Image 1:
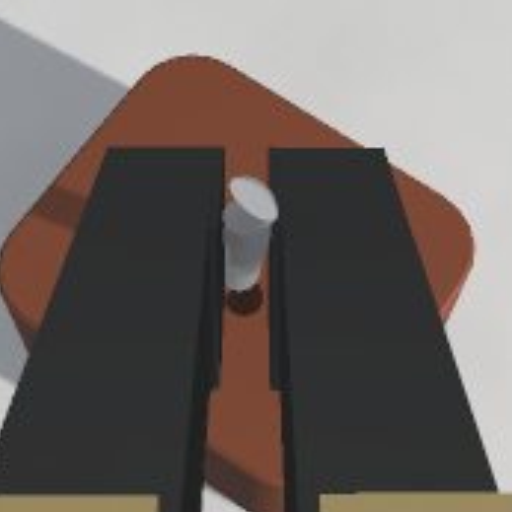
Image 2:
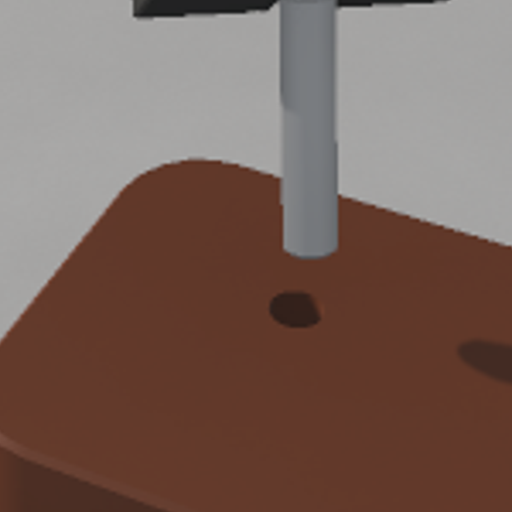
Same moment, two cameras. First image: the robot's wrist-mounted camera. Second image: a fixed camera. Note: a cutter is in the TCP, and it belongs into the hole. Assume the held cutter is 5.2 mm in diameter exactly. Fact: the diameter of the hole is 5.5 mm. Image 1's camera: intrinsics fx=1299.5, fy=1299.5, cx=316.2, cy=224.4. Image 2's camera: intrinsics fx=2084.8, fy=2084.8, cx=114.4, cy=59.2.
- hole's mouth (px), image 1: (243, 297)
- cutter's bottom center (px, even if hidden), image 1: (239, 271)
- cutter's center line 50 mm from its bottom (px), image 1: (250, 213)
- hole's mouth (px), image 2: (296, 309)
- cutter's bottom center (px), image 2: (310, 250)
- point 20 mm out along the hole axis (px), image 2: (309, 146)
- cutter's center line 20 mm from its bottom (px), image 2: (308, 53)
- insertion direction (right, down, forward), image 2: [-0.01, 0.83, 0.56]
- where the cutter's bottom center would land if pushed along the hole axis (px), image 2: (305, 313)
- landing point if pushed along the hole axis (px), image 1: (238, 292)
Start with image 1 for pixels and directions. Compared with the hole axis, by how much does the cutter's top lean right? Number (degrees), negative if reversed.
1
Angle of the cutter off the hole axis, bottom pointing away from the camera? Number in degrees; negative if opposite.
15
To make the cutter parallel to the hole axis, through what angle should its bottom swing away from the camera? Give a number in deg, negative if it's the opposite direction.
-15
